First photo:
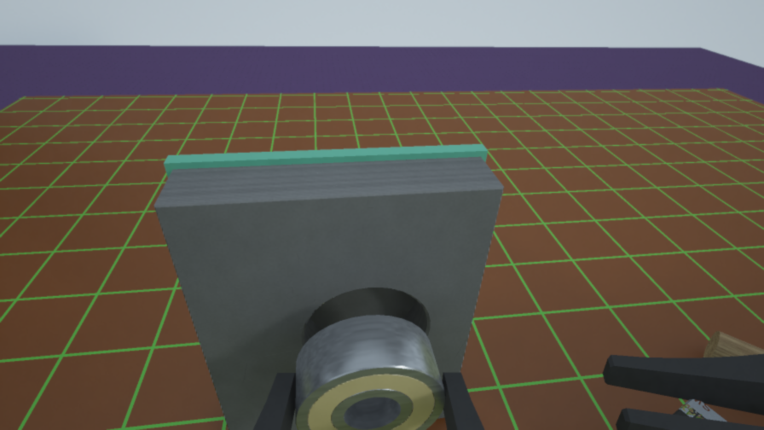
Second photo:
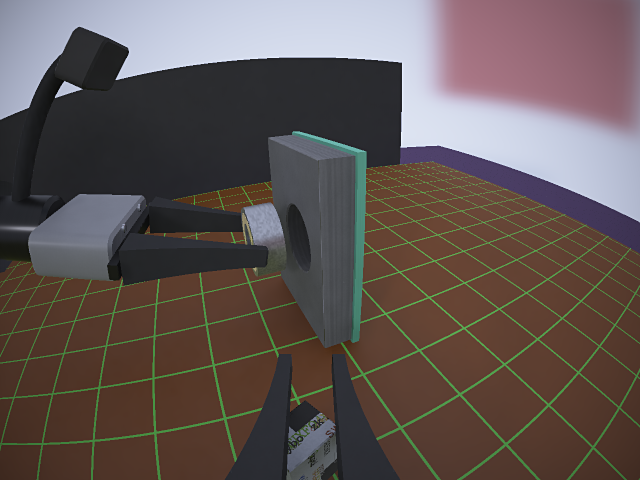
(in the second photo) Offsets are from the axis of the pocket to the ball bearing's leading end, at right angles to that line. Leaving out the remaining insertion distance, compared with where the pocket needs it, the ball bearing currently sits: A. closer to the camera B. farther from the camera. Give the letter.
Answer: B

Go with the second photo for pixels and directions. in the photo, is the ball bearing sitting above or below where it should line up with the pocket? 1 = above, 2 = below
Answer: 1

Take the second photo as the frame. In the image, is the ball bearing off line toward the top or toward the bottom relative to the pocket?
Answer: Toward the top
